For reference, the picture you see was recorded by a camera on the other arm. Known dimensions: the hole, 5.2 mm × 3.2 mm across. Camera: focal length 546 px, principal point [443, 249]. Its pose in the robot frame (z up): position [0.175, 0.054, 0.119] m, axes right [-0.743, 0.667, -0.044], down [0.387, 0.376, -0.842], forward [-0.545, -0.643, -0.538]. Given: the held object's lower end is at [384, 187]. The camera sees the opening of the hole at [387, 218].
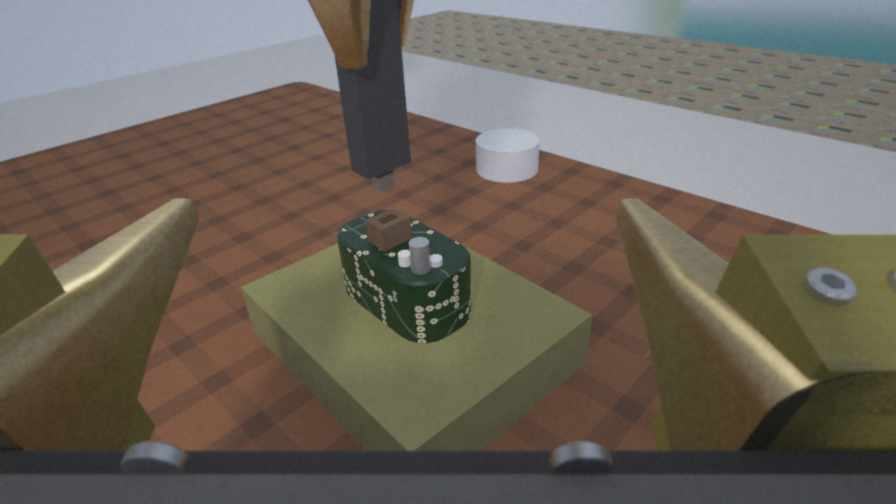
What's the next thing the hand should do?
Move the held object 7.0 mm further from the camera. Then guide it straight in.
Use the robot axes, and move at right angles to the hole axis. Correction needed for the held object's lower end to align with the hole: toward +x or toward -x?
-x
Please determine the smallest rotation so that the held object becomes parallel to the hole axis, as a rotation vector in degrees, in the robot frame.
[0, 0, 0]
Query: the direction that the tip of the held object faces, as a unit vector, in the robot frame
[0.00, 0.00, -1.00]
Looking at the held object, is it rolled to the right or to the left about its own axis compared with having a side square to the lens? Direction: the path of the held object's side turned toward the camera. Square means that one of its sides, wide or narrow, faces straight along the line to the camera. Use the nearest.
right
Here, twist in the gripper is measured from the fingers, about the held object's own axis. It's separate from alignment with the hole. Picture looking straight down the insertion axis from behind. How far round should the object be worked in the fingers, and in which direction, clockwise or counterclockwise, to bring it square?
25.5° counterclockwise
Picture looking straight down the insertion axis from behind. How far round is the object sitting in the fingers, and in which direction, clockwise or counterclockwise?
25.5° clockwise
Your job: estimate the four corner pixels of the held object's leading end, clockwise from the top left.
[373, 188], [388, 182], [394, 186], [379, 192]
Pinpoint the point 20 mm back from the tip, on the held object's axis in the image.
[375, 109]
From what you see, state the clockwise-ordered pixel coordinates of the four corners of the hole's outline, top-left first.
[376, 220], [391, 213], [398, 217], [383, 224]
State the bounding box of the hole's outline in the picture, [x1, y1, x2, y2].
[376, 213, 398, 224]
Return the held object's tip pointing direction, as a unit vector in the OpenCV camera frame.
[0.05, 0.84, 0.54]
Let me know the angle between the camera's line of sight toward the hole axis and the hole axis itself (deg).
61.1 degrees
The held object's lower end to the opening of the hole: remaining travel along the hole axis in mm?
12.8 mm
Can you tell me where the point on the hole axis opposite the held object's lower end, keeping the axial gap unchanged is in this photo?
[382, 175]
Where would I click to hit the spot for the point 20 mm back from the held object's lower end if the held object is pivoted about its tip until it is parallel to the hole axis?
[375, 109]
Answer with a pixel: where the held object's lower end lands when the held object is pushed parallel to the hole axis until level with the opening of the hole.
[389, 231]
